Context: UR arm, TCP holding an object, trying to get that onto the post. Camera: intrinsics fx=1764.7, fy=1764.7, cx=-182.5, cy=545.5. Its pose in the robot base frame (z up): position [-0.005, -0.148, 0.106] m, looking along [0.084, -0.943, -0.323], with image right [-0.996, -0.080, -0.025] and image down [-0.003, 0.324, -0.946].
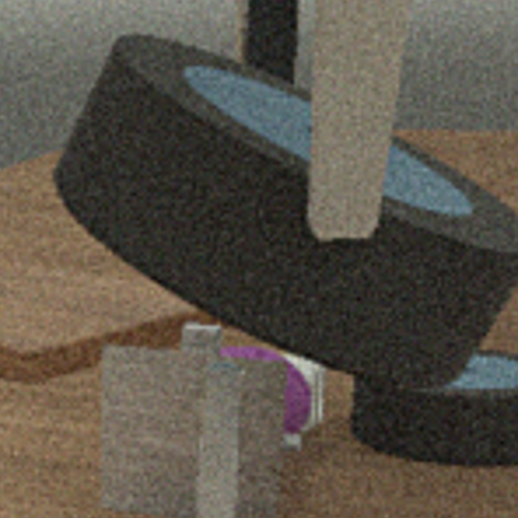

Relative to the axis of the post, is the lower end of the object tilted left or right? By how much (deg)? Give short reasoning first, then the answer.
Lower end at (253, 272)
10 mm back along its center line: (301, 184)
If it were straight, that would be at (258, 173)
The difference has a component of 43.8 px right
At about 10.31 px/mm, that's 43.8 / 10.31 = 4.2 mm
Its rear end leans asin(4.2 / 10) = 25° that way, so its lower end points left
Final answer: Left, 25°

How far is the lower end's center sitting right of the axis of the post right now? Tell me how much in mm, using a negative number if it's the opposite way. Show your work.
Lower end at (253, 272), post at (223, 365)
Gap along the axis ≈ 9.7 mm
Pushed straight on, it lands at (247, 365)
Its miss has a component of 24.7 px right
Scale that way ≈ 9.86 px/mm
Offset = 24.7 / 9.86 = 2.5 mm
Final answer: 2.5

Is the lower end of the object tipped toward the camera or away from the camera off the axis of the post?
Away

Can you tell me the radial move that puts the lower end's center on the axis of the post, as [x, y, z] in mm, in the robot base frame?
[2.5, 0.0, 0.0]

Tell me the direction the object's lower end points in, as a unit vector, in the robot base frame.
[0.41, -0.14, -0.90]

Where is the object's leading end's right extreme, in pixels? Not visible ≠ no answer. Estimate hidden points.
(457, 369)

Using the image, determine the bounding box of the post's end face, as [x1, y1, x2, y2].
[203, 361, 242, 370]

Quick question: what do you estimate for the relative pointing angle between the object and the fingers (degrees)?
25°

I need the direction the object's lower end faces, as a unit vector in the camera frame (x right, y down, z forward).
[-0.37, 0.81, 0.46]

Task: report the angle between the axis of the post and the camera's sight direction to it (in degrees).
77°
